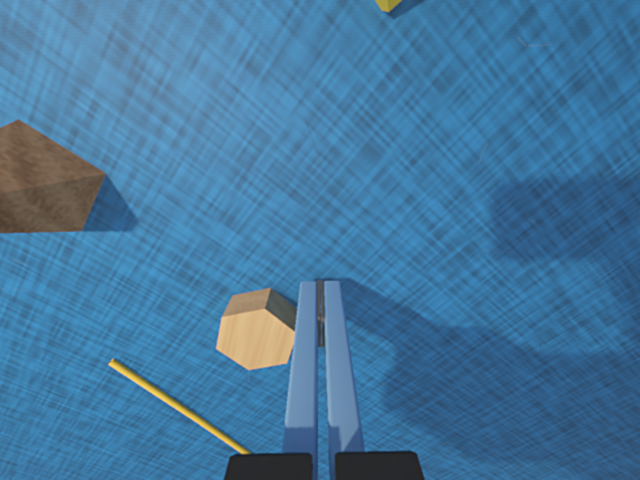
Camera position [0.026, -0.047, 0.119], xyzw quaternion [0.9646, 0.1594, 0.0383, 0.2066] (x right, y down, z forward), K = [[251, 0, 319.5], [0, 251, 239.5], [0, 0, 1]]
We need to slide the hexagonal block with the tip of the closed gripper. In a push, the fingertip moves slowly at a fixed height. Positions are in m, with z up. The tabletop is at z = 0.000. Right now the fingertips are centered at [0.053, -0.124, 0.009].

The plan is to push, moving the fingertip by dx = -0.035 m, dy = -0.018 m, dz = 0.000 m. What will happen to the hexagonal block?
It slides, and turns counterclockwise by about 40° (seen from above).

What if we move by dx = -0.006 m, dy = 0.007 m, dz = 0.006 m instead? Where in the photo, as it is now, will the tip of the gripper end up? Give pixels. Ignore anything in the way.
[313, 287]

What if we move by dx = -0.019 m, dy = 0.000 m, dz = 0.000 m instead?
[286, 284]
